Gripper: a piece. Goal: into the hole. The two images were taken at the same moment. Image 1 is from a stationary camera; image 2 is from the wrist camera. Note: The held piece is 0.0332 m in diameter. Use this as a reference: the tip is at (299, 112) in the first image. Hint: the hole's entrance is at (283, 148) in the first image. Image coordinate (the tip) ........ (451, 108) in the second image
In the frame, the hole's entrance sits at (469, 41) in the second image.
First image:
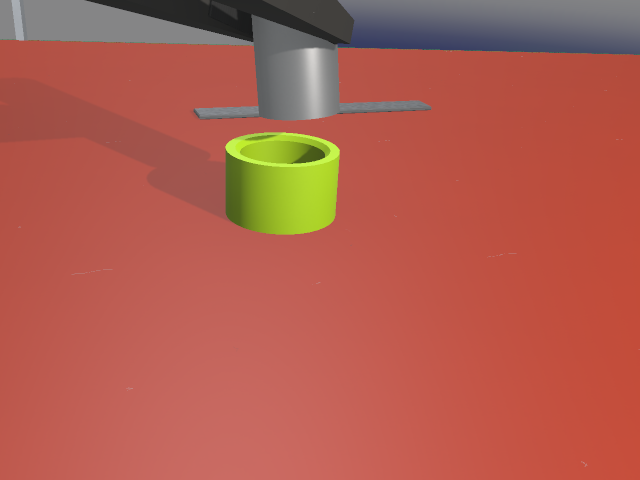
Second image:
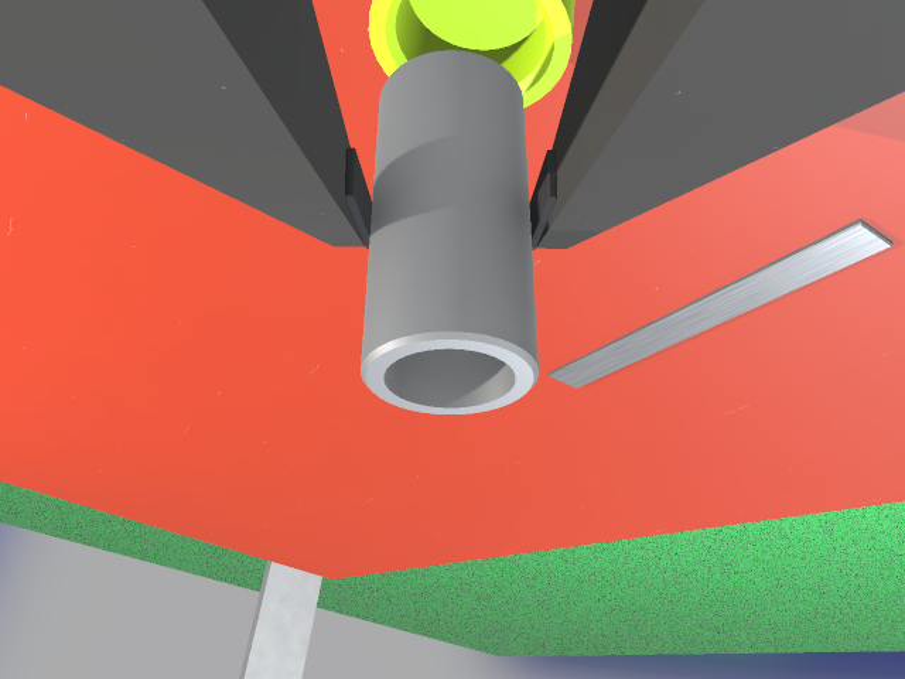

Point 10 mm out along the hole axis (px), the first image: (283, 124)
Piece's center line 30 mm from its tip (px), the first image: (295, 36)
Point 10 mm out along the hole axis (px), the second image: (464, 71)
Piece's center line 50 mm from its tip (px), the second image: (450, 291)
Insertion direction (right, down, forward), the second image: [0.12, -0.86, 0.49]
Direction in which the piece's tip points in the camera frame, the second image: [0.00, -0.87, 0.49]
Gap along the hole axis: 14.4 mm
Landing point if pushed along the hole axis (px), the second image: (459, 65)
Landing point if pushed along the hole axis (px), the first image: (297, 146)

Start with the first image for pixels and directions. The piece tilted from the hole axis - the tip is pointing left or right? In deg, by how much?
Right, 6°

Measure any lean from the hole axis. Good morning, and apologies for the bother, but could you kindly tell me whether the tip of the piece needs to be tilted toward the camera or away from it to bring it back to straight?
Away

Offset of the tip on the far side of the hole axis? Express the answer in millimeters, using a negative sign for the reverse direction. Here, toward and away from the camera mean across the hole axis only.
4.3

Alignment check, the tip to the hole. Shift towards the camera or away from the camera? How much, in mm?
Towards, 4.3 mm

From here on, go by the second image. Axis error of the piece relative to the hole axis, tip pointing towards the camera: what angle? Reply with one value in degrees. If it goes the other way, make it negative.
-1

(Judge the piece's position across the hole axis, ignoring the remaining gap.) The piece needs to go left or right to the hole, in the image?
Right

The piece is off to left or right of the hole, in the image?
Left
